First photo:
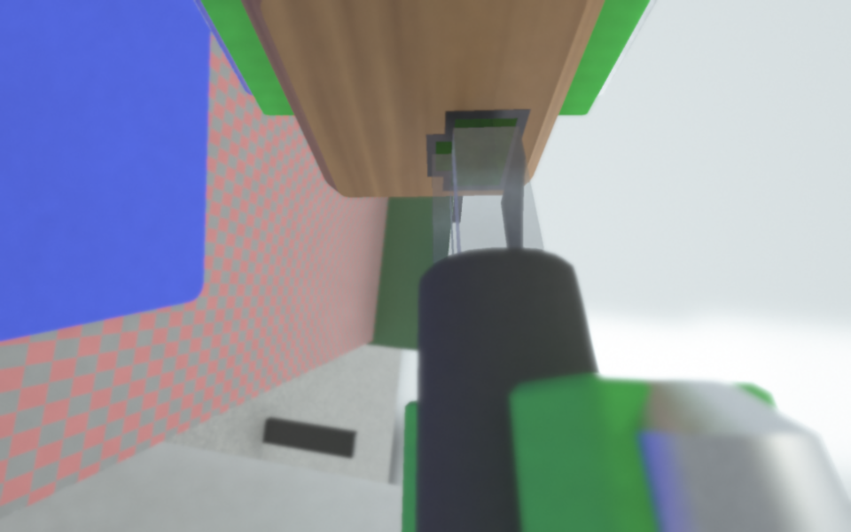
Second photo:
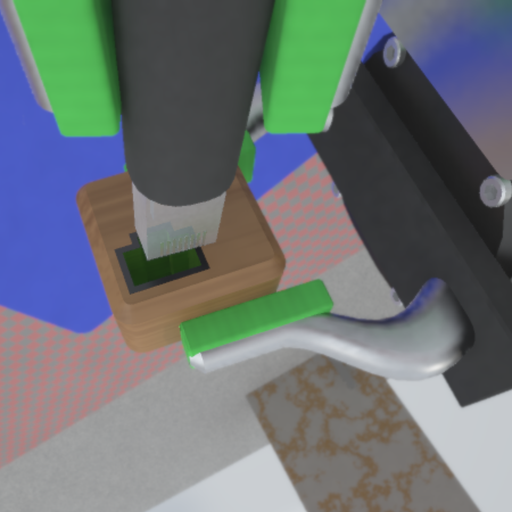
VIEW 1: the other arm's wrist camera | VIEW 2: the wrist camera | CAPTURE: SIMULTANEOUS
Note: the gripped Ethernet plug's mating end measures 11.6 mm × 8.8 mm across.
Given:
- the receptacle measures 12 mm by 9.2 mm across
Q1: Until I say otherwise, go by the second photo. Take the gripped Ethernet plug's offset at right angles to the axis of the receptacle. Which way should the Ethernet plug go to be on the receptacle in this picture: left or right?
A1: left

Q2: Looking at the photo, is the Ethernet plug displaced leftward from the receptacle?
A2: No

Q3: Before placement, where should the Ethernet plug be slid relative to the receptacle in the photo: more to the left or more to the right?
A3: It should be slid more to the left.

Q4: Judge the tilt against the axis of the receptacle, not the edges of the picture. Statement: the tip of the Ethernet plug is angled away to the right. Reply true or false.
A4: false

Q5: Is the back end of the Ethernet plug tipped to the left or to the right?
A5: right

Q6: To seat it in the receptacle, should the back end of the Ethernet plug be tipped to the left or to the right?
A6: left

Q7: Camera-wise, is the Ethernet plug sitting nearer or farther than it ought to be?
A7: farther

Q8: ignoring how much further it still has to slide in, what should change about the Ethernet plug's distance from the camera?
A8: make it closer

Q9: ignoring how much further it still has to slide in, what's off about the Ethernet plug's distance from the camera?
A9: it's too far
